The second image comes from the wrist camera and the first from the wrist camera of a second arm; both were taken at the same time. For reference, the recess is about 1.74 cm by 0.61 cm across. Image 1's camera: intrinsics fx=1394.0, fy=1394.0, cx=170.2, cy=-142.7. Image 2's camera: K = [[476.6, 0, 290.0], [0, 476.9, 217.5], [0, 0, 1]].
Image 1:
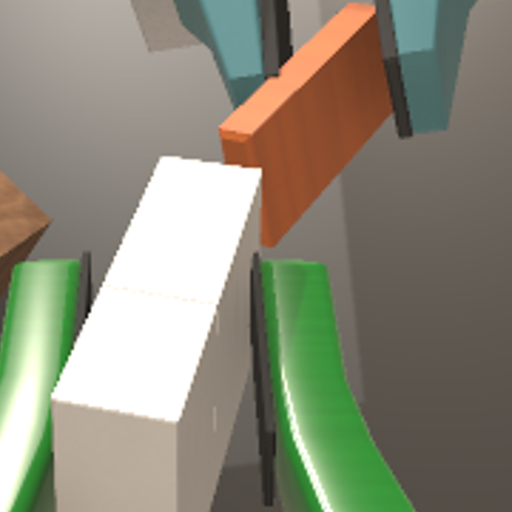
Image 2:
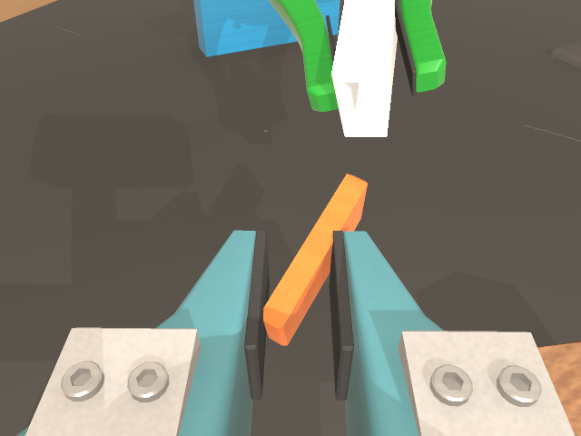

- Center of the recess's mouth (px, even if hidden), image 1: [211, 248]
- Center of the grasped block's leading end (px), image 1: [242, 192]
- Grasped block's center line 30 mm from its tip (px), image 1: [356, 73]
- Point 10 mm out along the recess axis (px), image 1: [230, 195]
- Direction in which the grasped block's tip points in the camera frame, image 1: [-0.56, 0.37, -0.74]
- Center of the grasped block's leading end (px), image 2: [355, 195]
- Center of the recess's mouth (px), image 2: [361, 108]
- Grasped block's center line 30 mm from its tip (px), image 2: [287, 308]
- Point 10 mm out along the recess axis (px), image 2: [356, 144]
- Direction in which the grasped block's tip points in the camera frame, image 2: [0.51, -0.78, 0.37]
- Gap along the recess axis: 19.5 mm
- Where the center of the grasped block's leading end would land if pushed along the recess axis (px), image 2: [365, 125]
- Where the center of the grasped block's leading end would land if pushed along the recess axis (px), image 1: [207, 293]

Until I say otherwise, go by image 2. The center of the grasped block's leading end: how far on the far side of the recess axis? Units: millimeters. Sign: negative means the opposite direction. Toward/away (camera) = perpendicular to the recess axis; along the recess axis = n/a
+5.8

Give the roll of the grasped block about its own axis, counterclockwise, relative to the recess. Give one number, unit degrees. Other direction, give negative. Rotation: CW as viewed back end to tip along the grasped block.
-10

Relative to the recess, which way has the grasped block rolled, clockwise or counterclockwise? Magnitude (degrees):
Clockwise, 10°

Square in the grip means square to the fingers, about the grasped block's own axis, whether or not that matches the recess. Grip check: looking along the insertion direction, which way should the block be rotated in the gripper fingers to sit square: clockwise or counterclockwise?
Clockwise

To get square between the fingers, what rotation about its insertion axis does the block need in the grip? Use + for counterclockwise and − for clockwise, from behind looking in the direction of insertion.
-2°

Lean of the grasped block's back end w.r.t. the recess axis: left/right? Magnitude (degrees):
Left, 20°

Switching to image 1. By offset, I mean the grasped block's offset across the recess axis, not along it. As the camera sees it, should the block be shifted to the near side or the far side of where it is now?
the near side

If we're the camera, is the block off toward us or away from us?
away from us
